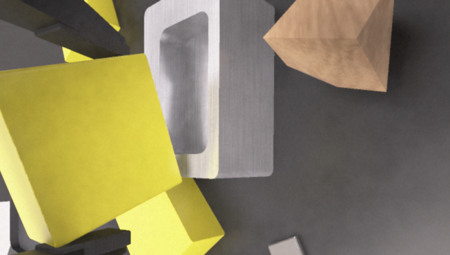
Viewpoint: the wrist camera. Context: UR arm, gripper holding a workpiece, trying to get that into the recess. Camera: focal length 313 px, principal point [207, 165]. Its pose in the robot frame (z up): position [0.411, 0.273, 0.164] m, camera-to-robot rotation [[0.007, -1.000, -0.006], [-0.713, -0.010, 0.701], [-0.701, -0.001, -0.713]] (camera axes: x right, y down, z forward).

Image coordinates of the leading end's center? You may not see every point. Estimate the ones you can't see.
[146, 124]
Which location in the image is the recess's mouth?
[181, 87]
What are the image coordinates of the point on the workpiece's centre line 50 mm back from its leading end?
[34, 160]
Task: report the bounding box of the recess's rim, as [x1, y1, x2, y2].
[158, 7, 208, 154]
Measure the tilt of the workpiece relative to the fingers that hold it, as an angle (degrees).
26°
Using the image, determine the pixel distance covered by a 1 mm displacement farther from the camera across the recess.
1.3
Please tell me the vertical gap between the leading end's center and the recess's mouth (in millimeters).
17 mm
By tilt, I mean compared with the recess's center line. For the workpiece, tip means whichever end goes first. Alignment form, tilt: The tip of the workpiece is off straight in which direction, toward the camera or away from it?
The tip is off straight by 5° away from the camera.
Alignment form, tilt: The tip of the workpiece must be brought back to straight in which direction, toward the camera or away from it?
The tip must be brought back 5° toward the camera.
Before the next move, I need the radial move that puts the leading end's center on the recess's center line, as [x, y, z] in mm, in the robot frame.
[19.1, -5.0, 0.0]
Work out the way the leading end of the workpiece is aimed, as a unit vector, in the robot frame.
[0.34, 0.01, -0.94]
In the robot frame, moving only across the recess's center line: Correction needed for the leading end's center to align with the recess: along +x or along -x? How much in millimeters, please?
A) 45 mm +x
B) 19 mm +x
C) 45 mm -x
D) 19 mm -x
B
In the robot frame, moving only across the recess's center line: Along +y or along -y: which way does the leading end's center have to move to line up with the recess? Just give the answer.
-y
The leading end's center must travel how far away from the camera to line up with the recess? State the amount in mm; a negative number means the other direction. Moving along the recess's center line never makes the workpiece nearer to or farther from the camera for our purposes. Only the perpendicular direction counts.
-1
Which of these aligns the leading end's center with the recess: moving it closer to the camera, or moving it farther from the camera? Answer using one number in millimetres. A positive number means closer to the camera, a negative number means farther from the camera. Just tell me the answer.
1
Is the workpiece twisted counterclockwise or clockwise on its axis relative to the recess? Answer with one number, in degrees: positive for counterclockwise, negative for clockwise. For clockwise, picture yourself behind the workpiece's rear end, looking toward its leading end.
1
